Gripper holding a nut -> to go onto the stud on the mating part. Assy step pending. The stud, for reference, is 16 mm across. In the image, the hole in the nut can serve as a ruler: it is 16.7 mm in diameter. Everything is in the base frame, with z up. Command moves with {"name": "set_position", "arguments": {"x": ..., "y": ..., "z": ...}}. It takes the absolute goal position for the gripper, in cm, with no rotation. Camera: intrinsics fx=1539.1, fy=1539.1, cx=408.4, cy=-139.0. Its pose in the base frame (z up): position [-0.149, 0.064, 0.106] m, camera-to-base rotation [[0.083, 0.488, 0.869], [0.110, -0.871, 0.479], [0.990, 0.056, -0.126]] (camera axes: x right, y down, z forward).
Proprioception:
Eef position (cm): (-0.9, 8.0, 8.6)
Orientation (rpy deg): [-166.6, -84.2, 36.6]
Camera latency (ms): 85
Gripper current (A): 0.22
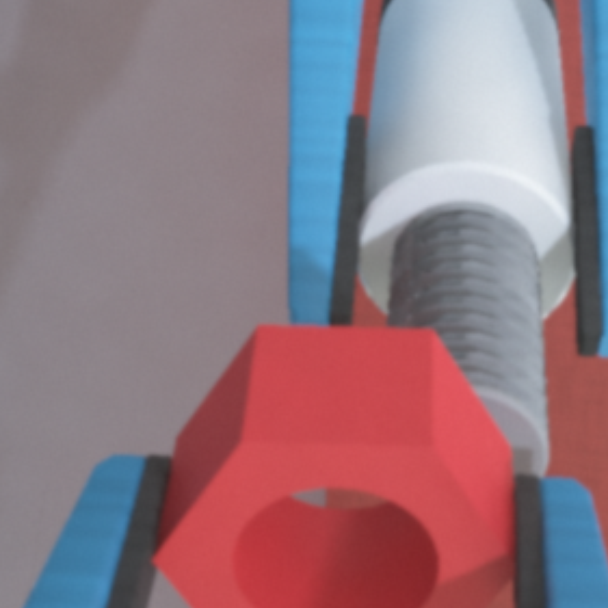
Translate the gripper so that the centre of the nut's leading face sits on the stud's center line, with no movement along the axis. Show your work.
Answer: Now at (-0.9, 8.0, 8.6)
Move by (0.3, -0.1, 1.1)
x: -0.9 + 0.3 = -0.6
y: 8.0 - 0.1 = 7.9
z: 8.6 + 1.1 = 9.7
=> {"name": "set_position", "arguments": {"x": -0.6, "y": 7.9, "z": 9.7}}
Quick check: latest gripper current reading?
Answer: 0.22 A
